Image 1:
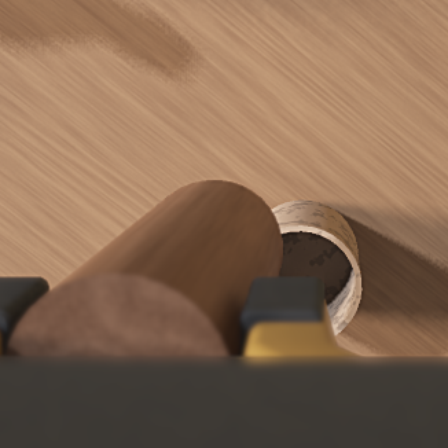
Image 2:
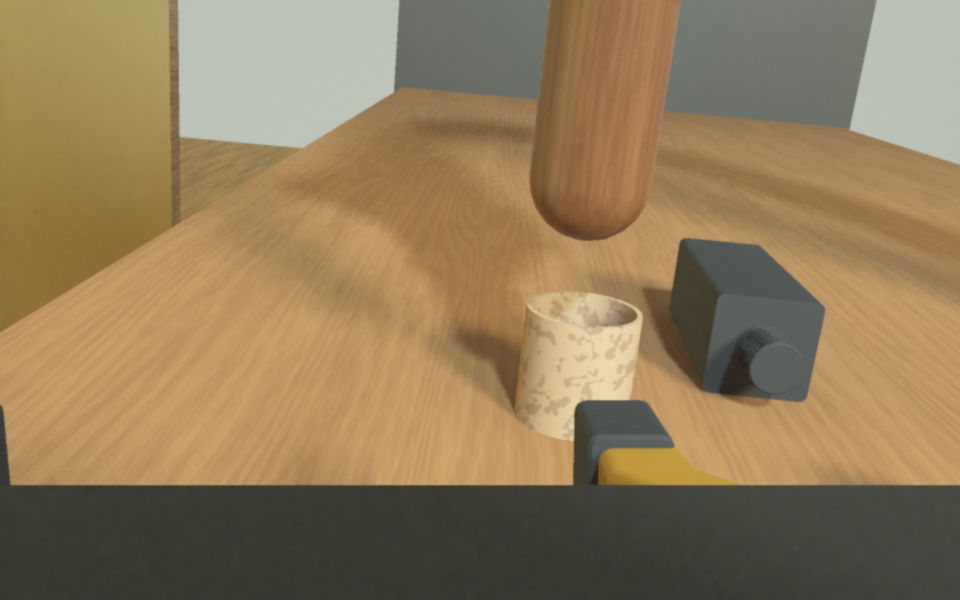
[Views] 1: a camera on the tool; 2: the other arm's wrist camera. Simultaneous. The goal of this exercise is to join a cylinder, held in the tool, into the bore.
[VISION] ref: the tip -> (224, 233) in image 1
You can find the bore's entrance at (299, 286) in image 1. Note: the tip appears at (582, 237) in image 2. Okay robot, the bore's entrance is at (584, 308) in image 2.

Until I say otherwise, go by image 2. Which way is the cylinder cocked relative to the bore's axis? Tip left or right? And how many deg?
1 degree left
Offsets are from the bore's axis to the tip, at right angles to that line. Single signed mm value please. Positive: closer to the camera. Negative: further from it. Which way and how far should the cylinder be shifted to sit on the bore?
-24
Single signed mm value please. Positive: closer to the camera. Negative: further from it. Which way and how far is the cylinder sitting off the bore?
24
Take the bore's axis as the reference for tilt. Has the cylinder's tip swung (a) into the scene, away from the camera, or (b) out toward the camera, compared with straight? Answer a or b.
a
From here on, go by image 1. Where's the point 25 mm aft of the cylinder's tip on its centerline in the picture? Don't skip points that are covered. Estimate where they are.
(203, 264)
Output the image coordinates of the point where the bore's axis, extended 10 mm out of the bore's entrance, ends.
(297, 299)
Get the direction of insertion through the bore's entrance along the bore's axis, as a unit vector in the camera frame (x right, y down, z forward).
[0.00, -0.17, 0.99]
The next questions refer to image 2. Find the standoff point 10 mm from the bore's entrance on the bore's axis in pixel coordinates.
(589, 272)
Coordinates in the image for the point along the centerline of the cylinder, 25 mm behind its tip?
(597, 128)
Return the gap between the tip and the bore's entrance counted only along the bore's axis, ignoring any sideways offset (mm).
24
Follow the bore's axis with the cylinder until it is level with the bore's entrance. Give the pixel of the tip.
(569, 337)
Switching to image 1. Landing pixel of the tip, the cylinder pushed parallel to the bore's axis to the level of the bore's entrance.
(236, 209)
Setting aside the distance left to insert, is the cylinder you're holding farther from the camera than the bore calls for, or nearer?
Nearer
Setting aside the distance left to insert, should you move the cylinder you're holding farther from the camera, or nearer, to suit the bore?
Farther
